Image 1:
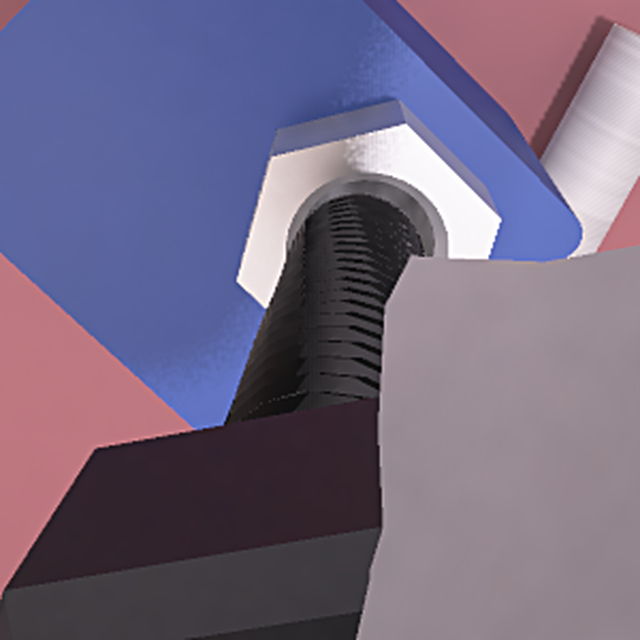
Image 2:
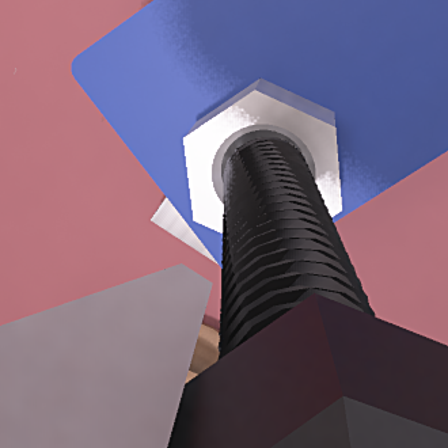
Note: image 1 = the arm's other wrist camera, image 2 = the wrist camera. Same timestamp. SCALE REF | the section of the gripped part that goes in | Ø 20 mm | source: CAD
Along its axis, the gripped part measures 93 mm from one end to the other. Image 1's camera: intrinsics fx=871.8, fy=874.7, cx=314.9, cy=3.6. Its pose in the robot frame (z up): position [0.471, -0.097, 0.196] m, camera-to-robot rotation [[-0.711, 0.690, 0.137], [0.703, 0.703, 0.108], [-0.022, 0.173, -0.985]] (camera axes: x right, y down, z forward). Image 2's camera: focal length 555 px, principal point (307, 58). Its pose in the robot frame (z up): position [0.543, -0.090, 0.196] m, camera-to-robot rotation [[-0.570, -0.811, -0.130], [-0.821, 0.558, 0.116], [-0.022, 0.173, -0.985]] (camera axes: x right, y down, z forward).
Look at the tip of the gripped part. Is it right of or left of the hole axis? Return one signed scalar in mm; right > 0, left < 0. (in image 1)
-1.4
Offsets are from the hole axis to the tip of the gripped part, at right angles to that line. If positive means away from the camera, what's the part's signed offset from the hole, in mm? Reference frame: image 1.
-1.1 mm
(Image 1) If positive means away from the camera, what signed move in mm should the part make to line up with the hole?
+1.1 mm
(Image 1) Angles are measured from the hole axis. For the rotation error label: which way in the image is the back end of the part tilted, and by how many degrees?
Left, 3°
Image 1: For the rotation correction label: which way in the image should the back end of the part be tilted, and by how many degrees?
Right, 3°
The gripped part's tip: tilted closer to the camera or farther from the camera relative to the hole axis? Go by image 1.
farther
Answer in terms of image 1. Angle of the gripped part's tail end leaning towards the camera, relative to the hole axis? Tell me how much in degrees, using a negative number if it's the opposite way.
9
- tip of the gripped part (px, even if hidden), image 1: (358, 257)
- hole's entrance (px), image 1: (367, 250)
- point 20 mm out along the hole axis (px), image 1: (373, 319)
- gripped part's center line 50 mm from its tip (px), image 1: (336, 429)
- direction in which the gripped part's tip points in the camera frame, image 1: [0.09, -0.02, 1.00]
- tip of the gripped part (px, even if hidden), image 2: (266, 176)
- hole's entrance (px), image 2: (263, 174)
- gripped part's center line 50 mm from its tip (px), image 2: (290, 297)
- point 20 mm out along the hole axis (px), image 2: (253, 212)
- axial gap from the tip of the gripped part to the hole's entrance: 4.5 mm
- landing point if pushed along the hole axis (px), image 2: (268, 169)
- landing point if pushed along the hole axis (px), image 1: (357, 244)
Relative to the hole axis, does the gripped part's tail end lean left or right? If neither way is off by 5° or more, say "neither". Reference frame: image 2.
right
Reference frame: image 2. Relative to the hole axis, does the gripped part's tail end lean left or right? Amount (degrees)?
right, 8°
